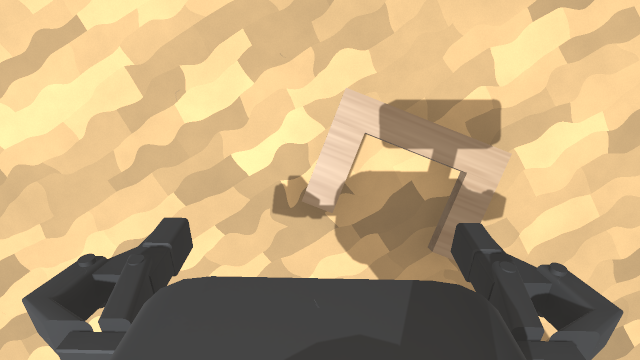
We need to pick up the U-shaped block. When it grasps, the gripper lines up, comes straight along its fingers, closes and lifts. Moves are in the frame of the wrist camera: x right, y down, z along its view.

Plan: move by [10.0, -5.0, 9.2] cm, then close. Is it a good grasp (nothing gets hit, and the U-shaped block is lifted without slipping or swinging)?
No.
